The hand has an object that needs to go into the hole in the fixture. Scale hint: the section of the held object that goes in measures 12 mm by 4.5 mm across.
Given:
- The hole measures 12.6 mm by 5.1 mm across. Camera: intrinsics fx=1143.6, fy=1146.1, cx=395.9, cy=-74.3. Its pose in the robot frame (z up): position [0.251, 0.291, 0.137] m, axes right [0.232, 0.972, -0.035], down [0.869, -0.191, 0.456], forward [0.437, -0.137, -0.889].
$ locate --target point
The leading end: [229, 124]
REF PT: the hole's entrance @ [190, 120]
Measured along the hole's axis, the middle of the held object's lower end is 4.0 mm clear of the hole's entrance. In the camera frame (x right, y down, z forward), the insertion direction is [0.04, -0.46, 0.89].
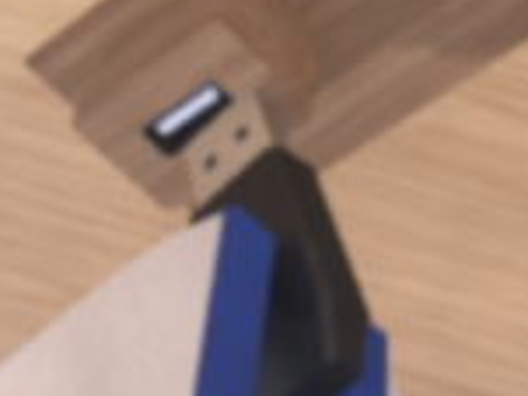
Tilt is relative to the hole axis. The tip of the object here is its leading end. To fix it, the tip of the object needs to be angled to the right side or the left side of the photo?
It needs to be angled to the right side.

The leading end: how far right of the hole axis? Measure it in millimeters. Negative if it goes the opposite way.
4.8

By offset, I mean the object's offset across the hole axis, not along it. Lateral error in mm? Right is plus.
4.8 mm

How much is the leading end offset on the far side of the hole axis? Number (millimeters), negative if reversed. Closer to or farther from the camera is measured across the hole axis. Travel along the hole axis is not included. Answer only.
-4.2

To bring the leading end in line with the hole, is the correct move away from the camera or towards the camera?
Away

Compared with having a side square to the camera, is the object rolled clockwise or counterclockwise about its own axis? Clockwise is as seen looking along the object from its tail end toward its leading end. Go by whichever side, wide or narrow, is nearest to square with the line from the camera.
Counterclockwise

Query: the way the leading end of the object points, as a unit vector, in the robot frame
[-0.19, -0.32, -0.93]

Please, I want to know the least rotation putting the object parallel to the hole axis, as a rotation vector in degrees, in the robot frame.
[19, -11, 0]

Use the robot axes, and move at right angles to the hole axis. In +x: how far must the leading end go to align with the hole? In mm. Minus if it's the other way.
1.1

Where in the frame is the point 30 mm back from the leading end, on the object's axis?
[290, 318]

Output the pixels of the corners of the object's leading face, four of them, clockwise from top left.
[182, 148], [251, 84], [275, 100], [208, 162]

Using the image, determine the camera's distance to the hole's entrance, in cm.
15.1 cm

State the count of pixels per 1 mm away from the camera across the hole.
6.2

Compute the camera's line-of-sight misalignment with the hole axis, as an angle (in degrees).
38.5°

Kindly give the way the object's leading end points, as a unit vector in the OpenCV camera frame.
[-0.32, -0.53, 0.78]

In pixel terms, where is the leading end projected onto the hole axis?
[184, 139]
